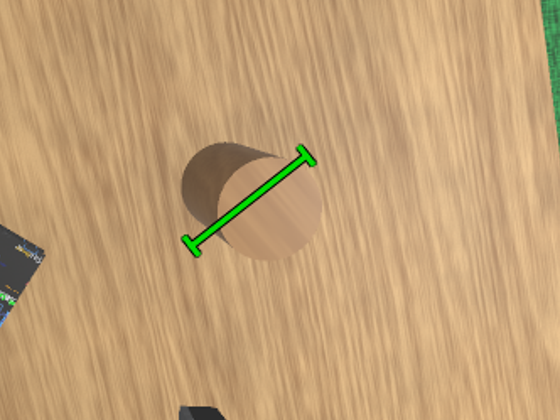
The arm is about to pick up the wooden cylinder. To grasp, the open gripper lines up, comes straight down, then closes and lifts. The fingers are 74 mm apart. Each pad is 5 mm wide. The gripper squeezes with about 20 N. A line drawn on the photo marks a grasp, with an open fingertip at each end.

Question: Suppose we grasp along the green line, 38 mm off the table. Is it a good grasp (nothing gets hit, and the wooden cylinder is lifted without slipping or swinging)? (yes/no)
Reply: yes
